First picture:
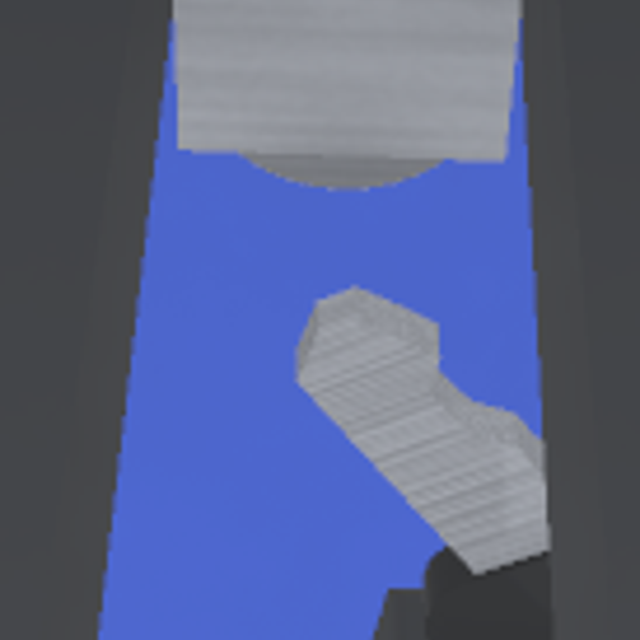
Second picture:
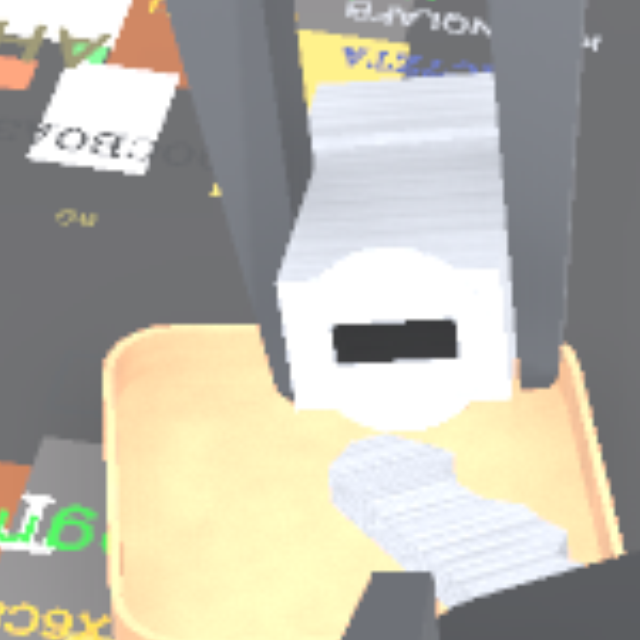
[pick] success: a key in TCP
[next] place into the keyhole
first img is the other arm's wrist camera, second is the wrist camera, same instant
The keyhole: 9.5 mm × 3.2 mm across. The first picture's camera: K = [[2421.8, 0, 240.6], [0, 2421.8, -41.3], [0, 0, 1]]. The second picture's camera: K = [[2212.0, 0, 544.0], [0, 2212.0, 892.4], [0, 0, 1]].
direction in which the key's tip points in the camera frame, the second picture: [-0.49, -0.50, 0.72]
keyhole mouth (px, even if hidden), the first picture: [343, 82]
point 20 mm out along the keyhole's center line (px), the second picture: [369, 462]
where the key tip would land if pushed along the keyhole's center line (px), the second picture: [394, 340]

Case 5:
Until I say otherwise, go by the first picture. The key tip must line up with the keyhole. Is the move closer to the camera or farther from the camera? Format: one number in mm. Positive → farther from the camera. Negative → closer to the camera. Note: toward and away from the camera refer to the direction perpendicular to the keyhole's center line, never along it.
0.1
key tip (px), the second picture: [370, 455]
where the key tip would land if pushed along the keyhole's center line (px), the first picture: [343, 84]

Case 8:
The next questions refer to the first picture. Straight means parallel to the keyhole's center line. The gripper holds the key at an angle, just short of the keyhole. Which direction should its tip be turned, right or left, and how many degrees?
Right, 31 degrees
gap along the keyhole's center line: 19.1 mm
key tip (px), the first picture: [336, 311]
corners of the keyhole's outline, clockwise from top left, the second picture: [330, 325], [455, 317], [459, 357], [336, 364]
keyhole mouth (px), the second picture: [395, 341]
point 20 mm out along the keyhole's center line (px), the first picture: [336, 318]
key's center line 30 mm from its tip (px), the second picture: [585, 632]

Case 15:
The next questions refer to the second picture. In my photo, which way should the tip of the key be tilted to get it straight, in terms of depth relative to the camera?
Toward the camera

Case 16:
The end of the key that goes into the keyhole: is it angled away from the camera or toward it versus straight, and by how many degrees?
Away from the camera, 12°
